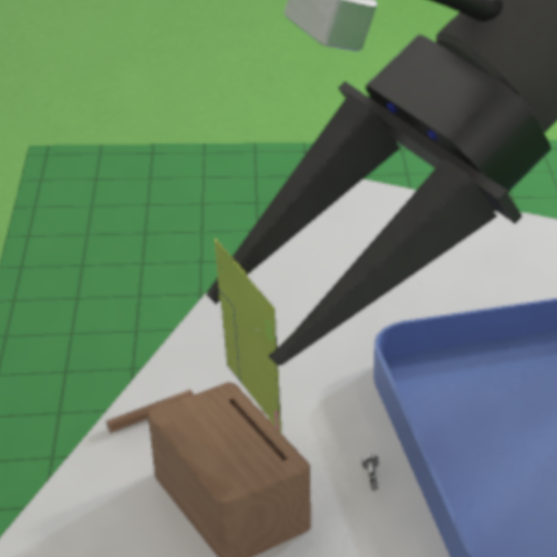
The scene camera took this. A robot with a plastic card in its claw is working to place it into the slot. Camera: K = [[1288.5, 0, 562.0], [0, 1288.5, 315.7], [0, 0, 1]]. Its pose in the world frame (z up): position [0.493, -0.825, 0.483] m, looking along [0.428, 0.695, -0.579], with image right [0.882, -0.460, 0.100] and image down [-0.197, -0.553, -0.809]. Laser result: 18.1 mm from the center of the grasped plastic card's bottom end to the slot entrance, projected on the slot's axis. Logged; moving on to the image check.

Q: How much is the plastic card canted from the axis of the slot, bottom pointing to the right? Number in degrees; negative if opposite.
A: +1.0
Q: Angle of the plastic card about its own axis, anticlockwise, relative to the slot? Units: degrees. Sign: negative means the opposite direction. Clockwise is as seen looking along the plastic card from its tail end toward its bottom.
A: 0.0
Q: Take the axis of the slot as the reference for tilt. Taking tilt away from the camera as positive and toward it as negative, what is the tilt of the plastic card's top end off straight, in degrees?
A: -8.8°
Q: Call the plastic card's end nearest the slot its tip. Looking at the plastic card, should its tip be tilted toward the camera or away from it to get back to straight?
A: toward
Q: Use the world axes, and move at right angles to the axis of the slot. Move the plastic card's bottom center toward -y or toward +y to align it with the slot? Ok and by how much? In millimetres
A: 2 mm -y
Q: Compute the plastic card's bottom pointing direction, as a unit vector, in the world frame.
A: [0.06, 0.14, -0.99]
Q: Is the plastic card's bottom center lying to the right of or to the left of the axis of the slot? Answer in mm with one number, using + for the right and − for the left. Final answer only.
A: -1
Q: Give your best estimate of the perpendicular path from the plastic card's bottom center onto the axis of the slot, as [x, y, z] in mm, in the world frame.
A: [0.4, -2.4, 0.0]
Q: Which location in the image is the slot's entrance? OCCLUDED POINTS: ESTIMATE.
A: [257, 428]
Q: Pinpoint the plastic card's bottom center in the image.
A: [253, 398]
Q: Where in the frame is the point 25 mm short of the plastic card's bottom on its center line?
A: [251, 364]
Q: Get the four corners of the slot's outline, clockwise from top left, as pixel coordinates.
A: [227, 400], [233, 398], [288, 459], [282, 461]
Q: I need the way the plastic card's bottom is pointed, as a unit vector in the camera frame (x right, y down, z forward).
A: [-0.12, 0.71, 0.70]
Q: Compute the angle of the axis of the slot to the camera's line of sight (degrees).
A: 49.3
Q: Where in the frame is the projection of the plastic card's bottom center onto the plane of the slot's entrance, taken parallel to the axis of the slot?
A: [255, 426]
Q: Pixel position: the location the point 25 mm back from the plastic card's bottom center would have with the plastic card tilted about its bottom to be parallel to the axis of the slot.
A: [251, 359]
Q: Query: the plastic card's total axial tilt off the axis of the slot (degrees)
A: 8.9
